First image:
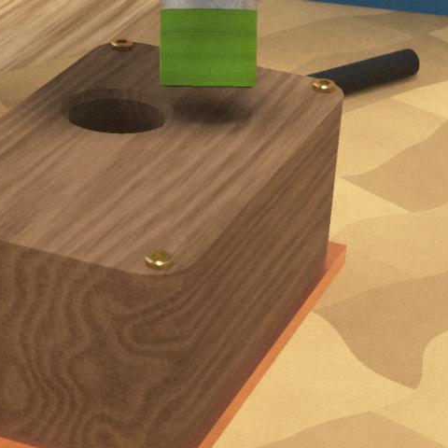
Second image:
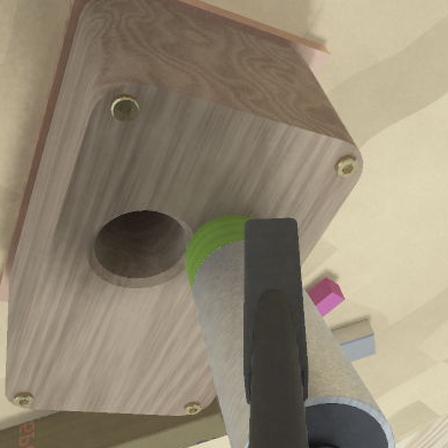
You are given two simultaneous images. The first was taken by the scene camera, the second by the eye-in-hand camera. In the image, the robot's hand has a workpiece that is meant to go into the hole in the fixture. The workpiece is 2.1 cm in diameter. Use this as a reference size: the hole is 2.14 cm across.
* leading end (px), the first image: (207,86)
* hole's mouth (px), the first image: (116,110)
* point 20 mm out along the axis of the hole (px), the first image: (120,23)
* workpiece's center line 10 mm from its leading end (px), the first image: (208,40)
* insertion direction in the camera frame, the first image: [-0.06, 0.88, 0.47]
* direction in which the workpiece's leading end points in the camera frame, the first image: [-0.01, 0.99, 0.11]
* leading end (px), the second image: (230,258)
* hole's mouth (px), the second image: (142,251)
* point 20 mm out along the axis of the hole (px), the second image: (153,316)
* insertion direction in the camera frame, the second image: [-0.22, -0.71, 0.67]
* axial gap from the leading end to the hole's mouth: 6 mm
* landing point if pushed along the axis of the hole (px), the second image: (224,239)
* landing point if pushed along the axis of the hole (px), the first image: (206,114)

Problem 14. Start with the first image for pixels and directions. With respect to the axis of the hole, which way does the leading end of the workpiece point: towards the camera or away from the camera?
towards

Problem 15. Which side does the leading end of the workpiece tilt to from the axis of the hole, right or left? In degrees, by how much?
2° right

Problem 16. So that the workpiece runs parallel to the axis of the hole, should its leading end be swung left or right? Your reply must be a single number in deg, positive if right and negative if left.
-2

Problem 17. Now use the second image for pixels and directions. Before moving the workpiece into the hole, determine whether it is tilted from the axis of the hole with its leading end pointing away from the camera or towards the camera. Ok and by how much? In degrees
22° away
